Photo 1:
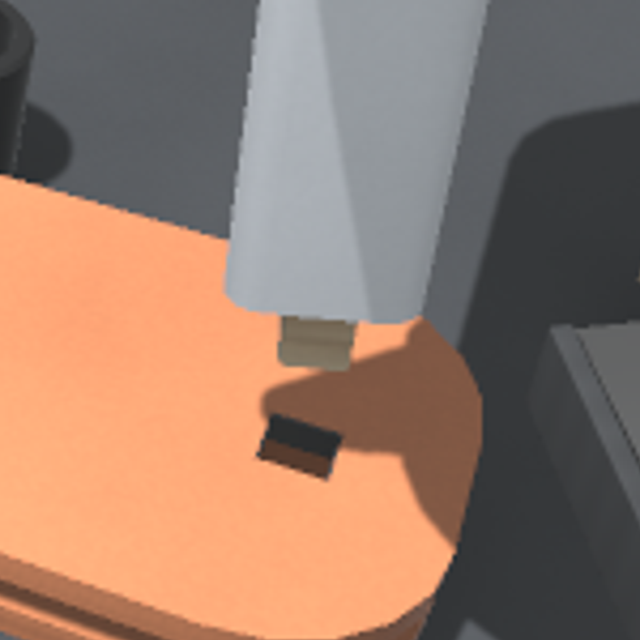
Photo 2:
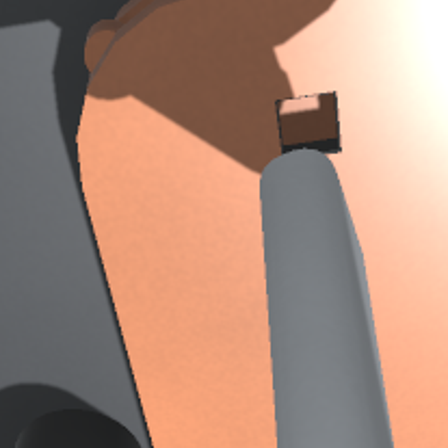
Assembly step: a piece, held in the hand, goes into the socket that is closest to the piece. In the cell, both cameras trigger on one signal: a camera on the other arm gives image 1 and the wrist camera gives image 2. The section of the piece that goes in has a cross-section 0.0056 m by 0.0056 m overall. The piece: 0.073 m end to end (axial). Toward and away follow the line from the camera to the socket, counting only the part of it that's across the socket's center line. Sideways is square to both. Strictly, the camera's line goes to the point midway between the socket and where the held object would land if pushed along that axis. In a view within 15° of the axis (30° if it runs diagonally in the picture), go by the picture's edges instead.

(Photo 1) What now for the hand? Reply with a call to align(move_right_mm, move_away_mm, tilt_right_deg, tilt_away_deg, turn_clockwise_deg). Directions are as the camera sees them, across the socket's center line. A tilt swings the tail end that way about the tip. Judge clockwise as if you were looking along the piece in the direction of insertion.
align(1.4, -0.7, 6, 0, 12)
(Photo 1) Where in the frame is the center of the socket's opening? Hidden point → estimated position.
(299, 445)
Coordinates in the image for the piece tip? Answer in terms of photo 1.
(312, 350)
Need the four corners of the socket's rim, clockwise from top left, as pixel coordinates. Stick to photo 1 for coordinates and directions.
(273, 413), (340, 435), (326, 479), (258, 456)
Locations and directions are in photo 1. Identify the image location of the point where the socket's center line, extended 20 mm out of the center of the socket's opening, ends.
(357, 270)
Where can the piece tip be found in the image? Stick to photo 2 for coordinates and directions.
(309, 187)
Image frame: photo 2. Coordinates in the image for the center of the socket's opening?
(308, 126)
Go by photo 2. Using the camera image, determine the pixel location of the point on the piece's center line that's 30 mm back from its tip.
(333, 396)
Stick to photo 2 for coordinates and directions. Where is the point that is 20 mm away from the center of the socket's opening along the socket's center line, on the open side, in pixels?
(321, 222)
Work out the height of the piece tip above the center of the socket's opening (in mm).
10.1 mm
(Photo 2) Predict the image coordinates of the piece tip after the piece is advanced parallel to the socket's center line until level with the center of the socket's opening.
(303, 141)
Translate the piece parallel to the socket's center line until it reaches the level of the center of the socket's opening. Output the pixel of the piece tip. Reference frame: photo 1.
(285, 435)
